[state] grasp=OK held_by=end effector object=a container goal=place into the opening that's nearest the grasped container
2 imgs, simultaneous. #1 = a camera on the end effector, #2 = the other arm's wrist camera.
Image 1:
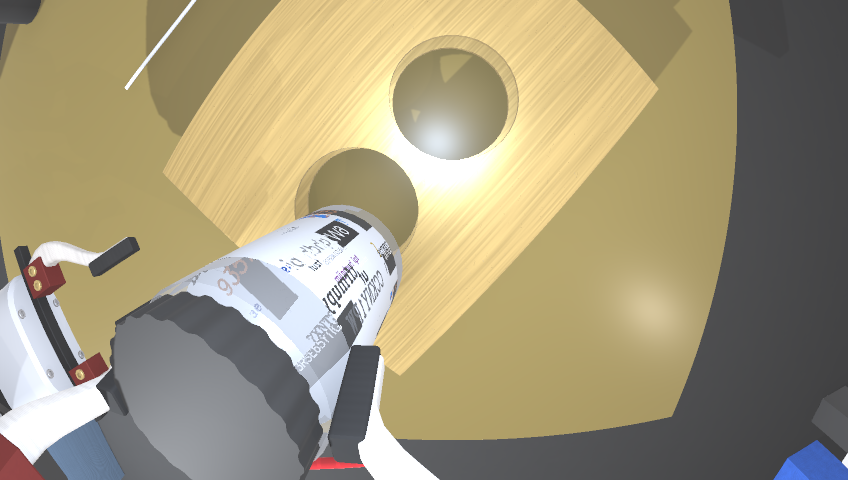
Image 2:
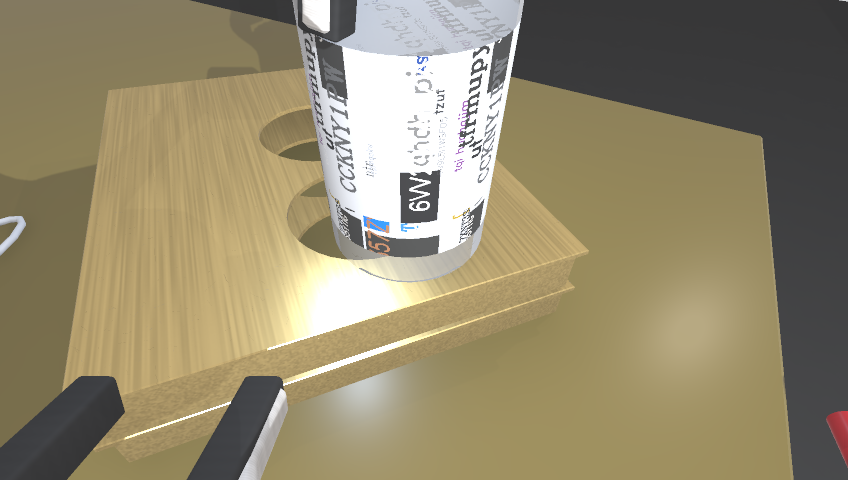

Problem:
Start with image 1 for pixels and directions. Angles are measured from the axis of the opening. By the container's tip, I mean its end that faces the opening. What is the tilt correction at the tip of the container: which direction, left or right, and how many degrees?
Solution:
Left, 6°
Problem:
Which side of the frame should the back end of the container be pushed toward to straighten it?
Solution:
Right
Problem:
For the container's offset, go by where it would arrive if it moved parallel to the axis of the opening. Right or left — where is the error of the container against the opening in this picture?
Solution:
Left
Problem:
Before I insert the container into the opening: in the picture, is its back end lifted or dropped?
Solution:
Dropped
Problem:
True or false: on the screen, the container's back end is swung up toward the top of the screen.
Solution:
False
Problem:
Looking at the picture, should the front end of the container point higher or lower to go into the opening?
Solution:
lower
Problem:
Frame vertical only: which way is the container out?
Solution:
Toward the bottom
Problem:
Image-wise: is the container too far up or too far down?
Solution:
Too far down
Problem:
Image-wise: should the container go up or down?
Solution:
Up
